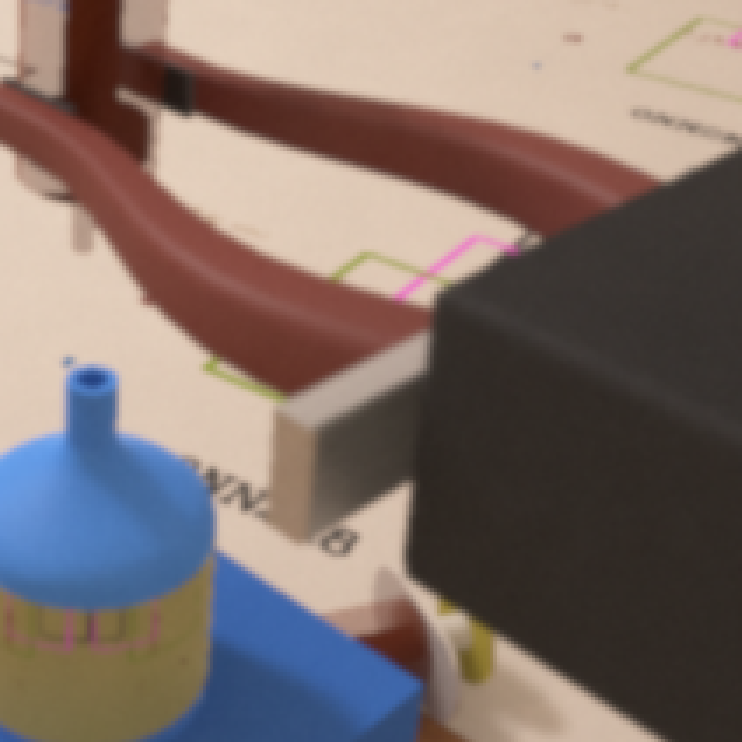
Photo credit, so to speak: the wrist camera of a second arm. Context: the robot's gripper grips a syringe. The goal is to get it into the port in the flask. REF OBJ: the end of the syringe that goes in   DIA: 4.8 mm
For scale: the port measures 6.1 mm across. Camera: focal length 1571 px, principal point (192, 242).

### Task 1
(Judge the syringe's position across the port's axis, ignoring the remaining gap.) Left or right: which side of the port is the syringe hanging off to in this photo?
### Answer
left

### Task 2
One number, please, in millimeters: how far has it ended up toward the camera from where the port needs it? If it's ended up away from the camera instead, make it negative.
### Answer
+3.0 mm

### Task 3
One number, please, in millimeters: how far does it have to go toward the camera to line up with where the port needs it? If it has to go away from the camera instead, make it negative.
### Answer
-3.0 mm

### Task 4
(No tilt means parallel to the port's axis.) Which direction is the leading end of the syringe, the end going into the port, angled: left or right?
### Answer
left

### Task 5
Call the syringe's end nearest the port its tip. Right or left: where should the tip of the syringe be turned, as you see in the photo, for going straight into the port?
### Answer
right

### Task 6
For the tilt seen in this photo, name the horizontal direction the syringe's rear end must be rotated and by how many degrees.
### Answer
Left, 2°
